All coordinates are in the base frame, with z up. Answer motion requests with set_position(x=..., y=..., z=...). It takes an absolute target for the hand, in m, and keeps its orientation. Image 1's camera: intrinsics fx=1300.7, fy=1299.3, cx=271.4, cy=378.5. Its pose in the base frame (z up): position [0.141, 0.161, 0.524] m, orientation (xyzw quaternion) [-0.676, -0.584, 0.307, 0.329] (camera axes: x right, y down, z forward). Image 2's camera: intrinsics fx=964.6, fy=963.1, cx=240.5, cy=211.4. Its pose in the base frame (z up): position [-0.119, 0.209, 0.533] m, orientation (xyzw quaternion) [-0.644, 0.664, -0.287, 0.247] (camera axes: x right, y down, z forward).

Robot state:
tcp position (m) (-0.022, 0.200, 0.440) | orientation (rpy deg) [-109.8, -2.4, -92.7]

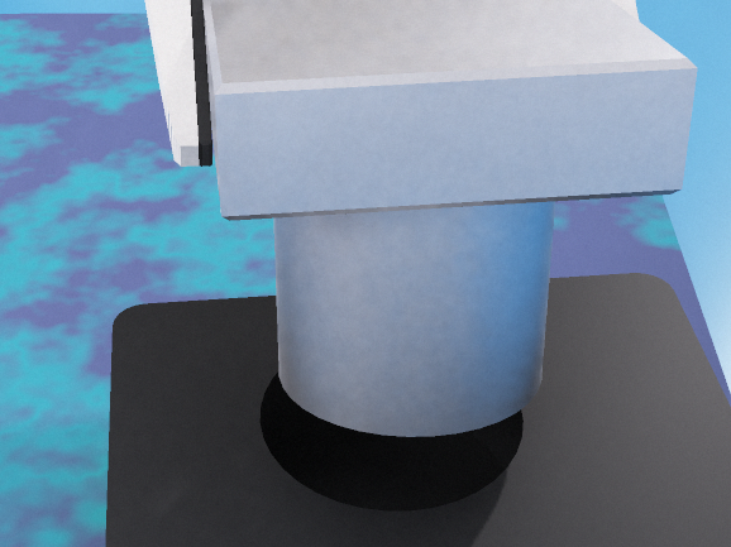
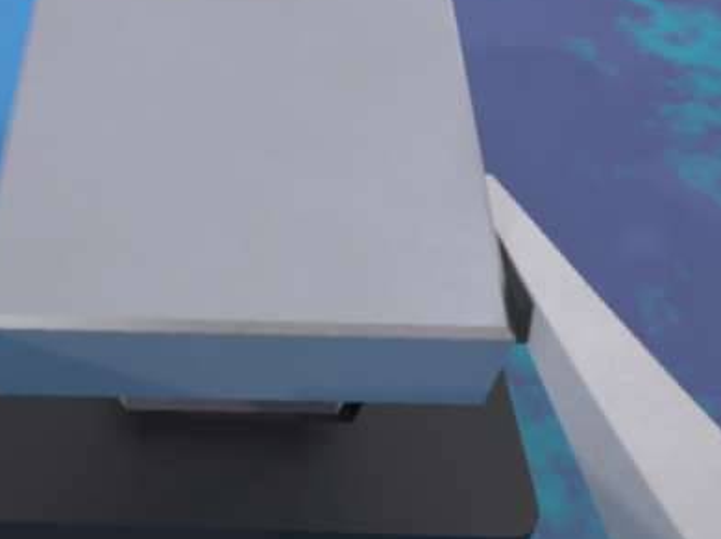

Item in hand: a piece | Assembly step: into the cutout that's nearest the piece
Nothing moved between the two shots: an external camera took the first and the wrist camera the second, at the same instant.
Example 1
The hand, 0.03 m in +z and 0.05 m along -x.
set_position(x=-0.072, y=0.200, z=0.470)
